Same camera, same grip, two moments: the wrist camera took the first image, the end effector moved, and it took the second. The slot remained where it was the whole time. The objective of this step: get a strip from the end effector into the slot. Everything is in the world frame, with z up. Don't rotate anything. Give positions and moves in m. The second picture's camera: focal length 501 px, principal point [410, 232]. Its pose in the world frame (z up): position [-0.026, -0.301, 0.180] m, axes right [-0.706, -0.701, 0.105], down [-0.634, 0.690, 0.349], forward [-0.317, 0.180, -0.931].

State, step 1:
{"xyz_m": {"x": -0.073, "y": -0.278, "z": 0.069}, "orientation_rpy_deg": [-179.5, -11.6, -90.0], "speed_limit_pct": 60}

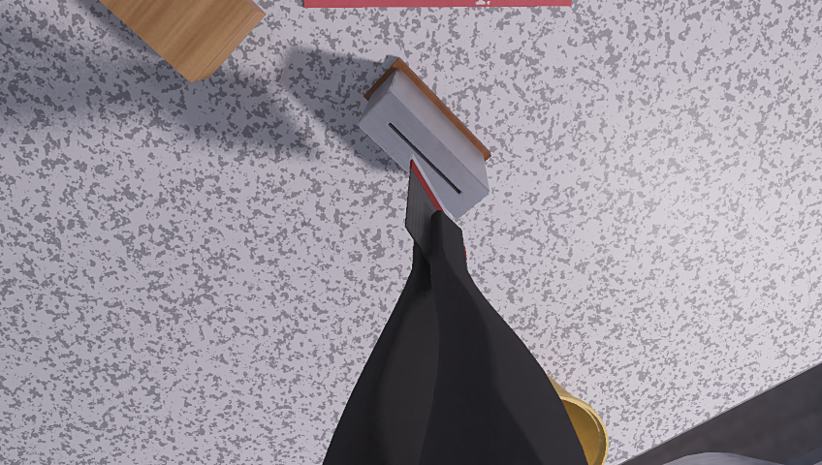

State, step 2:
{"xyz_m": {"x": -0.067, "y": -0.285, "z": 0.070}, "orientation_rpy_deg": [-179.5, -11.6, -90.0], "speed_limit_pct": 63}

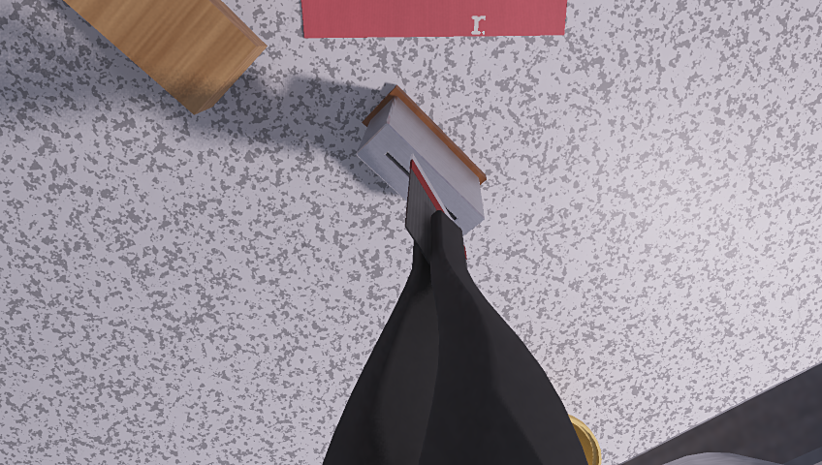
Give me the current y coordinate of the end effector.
-0.285
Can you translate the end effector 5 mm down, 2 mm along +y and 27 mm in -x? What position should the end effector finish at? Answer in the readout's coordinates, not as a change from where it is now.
{"x": -0.094, "y": -0.283, "z": 0.065}
